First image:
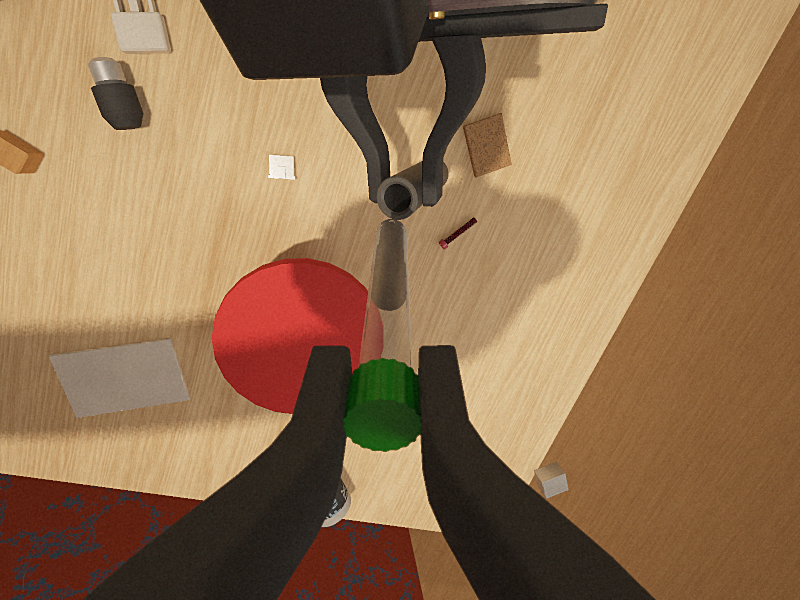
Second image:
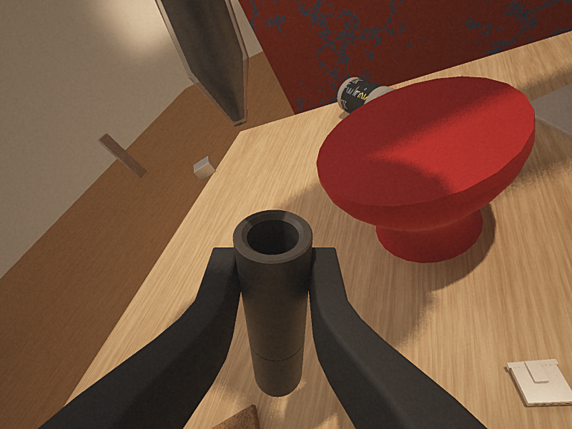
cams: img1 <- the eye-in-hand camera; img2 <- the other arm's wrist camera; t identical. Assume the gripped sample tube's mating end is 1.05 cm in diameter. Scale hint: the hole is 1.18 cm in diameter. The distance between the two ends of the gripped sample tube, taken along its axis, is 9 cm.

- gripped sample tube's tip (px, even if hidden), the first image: [391, 223]
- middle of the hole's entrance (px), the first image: [396, 198]
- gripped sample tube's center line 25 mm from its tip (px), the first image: [390, 253]
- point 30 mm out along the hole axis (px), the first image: [370, 216]
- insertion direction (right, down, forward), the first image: [0.29, -0.43, 0.85]
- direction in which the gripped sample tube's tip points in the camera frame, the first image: [0.00, -0.54, 0.84]
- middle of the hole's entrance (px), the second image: [272, 232]
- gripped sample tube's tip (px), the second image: [240, 123]
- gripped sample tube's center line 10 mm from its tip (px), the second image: [217, 64]
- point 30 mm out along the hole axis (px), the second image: [267, 87]
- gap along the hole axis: 23.0 mm
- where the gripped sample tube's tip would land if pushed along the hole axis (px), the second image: [250, 221]
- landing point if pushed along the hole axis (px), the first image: [409, 208]
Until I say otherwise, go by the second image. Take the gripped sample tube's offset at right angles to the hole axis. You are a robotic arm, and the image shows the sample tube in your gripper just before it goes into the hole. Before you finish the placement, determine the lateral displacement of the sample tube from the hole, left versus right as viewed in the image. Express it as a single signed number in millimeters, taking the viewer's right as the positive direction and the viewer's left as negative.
-4.9 mm
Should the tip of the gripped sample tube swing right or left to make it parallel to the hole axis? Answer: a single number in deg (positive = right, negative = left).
-16
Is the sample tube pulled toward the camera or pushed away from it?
pushed
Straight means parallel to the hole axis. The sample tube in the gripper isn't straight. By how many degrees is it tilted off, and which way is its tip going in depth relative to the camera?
8°, tip toward the camera
